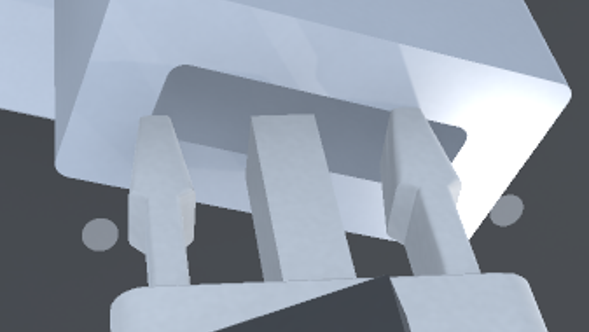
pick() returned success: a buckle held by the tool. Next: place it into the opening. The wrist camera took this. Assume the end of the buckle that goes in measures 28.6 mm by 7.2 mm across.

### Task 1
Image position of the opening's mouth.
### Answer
(310, 131)

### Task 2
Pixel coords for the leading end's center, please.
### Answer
(278, 142)

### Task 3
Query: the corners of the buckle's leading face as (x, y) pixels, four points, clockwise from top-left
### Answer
(139, 116), (422, 107), (408, 167), (138, 176)

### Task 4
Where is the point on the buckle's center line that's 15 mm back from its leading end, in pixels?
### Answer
(303, 259)

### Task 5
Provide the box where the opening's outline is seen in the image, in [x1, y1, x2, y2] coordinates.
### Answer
[144, 61, 473, 193]

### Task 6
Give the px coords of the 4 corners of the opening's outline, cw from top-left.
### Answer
(173, 61), (473, 130), (431, 193), (144, 133)

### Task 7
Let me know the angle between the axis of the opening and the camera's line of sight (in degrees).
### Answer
41°

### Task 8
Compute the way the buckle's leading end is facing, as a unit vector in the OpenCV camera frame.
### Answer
[-0.06, -0.72, 0.69]

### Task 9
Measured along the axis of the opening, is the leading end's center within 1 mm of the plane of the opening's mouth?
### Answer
Yes

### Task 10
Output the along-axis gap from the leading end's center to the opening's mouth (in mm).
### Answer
0.1 mm

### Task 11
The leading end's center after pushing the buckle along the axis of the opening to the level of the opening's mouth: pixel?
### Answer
(277, 141)

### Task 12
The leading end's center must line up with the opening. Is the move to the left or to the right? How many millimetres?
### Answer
Right, 3.1 mm

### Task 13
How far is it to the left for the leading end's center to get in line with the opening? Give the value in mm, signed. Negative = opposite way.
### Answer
-3.1

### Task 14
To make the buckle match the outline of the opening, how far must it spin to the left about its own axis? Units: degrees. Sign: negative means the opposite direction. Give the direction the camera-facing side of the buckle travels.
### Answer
-17

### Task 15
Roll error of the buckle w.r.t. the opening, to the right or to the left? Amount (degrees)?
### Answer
Left, 17°
